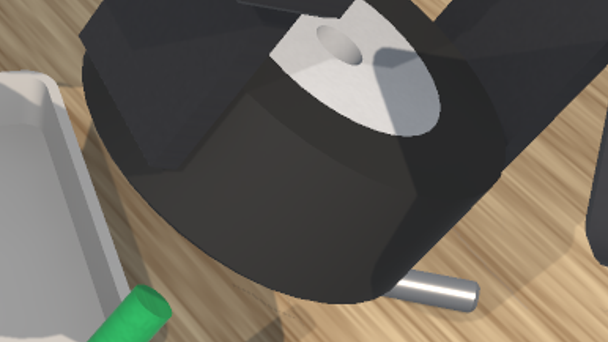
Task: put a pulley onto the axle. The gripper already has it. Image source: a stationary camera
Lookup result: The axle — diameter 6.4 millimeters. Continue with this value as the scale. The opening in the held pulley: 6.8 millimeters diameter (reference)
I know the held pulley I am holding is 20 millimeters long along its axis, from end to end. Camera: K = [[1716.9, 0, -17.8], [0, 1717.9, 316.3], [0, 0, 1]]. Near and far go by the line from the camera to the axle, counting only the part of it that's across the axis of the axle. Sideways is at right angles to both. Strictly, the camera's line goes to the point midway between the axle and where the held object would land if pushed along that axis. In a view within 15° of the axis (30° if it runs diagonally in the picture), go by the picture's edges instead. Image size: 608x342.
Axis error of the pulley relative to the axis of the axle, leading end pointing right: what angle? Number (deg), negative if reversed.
1
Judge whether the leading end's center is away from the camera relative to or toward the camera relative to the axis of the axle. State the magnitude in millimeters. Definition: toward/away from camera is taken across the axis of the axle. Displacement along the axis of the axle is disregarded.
toward, 3 mm
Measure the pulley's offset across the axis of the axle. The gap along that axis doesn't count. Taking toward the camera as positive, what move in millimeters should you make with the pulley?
-3 mm
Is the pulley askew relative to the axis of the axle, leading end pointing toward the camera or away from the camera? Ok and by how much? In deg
away, 9 degrees
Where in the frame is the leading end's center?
(245, 156)
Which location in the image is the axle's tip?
(153, 301)
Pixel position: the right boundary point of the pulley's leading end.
(395, 282)
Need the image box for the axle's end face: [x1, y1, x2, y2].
[134, 284, 172, 318]
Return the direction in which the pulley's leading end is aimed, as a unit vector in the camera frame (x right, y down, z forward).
[-0.47, 0.62, 0.63]
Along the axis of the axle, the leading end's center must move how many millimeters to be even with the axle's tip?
25 mm
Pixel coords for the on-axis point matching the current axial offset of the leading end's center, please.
(271, 169)
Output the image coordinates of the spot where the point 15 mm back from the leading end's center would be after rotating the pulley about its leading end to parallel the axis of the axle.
(322, 69)
